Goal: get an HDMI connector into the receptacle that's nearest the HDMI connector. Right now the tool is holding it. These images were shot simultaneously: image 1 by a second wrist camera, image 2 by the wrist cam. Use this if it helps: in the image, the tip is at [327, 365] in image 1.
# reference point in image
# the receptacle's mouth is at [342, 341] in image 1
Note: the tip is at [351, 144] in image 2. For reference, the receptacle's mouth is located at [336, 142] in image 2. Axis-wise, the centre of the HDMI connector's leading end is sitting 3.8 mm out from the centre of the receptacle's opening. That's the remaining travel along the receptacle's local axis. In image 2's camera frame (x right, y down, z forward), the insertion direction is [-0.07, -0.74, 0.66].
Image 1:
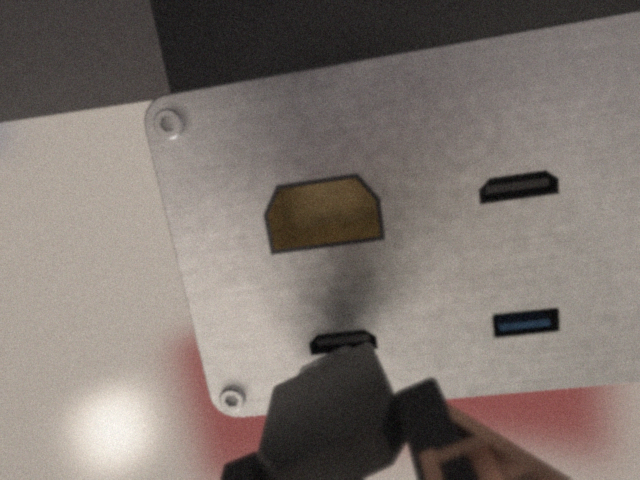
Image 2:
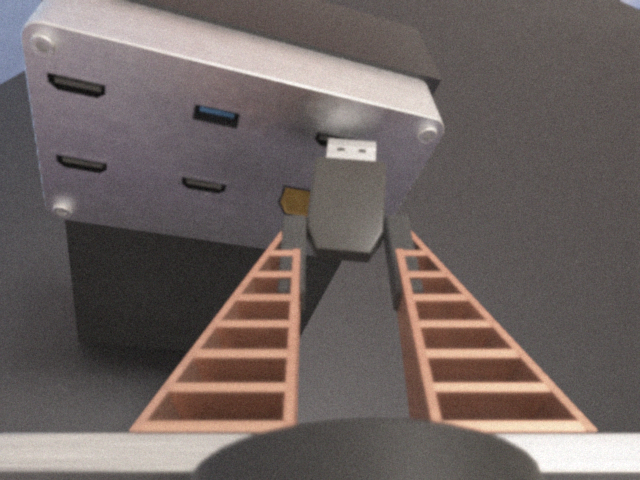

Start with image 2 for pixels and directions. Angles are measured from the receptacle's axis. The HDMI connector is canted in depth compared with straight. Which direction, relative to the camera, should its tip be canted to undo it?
Away from the camera

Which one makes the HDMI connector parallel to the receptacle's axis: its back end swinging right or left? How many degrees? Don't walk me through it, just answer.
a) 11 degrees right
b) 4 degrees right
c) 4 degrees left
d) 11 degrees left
a

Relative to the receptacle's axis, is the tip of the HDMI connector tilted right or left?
Right

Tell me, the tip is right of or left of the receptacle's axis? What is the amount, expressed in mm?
4.4 mm right

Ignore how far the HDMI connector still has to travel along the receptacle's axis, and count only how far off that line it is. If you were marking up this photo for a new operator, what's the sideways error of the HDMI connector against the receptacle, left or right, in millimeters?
Right, 4.4 mm

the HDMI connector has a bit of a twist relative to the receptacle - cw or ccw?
ccw

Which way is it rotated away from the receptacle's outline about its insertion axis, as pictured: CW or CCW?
CCW

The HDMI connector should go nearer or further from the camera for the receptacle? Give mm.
Further, 1.1 mm.

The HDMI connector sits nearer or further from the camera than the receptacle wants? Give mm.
Nearer, 1.1 mm.
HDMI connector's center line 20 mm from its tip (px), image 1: [330, 406]
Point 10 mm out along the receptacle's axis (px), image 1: [340, 367]
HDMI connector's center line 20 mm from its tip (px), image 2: [347, 197]
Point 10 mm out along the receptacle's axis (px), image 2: [340, 163]
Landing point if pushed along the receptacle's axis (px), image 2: [350, 137]
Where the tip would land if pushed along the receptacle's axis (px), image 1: [328, 356]
